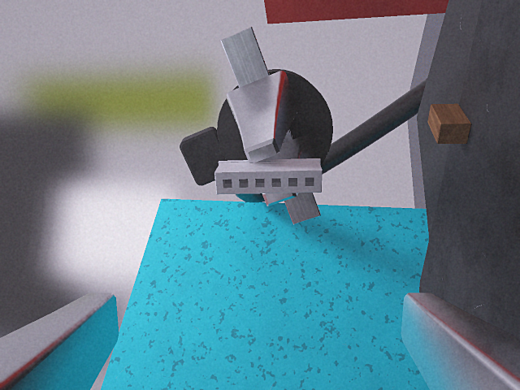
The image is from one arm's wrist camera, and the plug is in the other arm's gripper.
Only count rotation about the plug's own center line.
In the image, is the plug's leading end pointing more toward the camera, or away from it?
Toward
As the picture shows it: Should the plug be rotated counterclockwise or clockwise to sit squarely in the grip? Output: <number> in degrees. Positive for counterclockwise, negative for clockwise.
19.2
